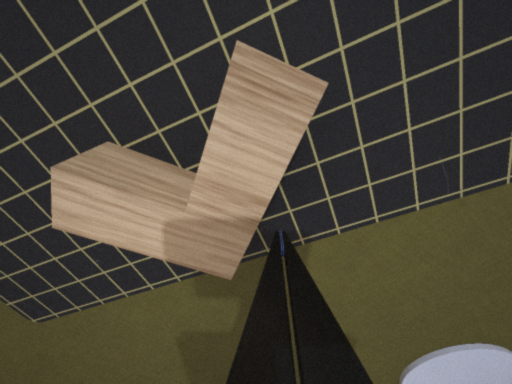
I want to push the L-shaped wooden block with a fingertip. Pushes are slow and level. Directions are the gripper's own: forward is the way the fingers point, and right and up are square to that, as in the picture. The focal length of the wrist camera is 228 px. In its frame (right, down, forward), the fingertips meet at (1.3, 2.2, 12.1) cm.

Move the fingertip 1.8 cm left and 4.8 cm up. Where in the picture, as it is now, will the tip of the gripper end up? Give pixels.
(241, 146)

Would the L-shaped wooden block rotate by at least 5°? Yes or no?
Yes
